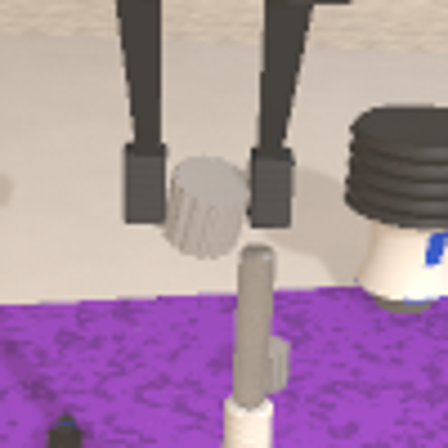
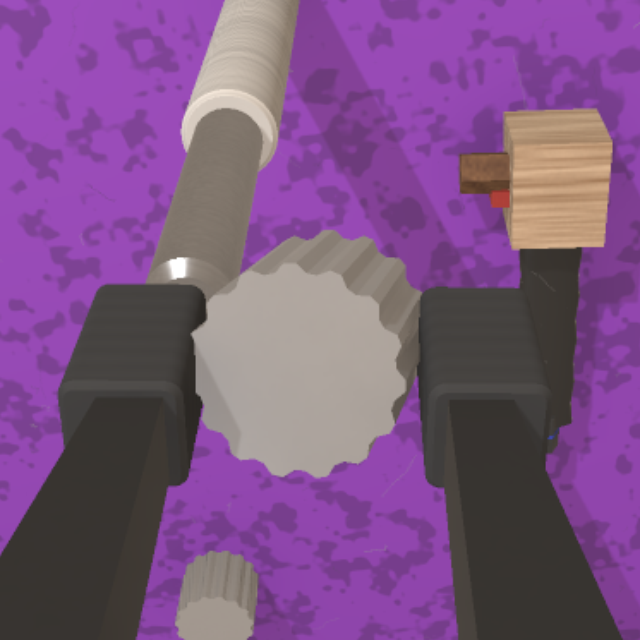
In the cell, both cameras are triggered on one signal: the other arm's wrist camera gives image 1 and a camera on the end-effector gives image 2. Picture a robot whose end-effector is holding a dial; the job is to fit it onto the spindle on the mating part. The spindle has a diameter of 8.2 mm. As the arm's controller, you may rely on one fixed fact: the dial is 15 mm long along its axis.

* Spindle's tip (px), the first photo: (257, 248)
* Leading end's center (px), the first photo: (198, 233)
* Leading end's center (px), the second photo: (332, 325)
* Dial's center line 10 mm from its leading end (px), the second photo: (307, 356)
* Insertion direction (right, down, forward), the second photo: [-0.02, -0.48, 0.88]
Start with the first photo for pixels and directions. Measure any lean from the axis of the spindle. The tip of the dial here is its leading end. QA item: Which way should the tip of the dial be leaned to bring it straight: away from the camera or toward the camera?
The tip should be leaned 16° toward the camera.
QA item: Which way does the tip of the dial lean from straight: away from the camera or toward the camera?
The tip leans 16° away from the camera.
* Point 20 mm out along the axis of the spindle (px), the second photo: (153, 438)
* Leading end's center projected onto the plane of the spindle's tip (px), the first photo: (198, 246)
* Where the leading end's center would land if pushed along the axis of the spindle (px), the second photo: (333, 308)
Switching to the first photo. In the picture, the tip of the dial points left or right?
left
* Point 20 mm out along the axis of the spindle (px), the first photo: (263, 160)
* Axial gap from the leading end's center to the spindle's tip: 3 mm
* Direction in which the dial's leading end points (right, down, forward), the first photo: [-0.22, 0.66, 0.72]
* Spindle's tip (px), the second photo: (187, 304)
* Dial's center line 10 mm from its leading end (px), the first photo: (208, 197)
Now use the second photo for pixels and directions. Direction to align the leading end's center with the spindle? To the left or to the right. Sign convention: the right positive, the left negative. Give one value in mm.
-13
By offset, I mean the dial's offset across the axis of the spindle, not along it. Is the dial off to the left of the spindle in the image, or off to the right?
It's off to the right.
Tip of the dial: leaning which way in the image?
Right
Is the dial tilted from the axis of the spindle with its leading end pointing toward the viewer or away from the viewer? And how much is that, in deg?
Away, 15°
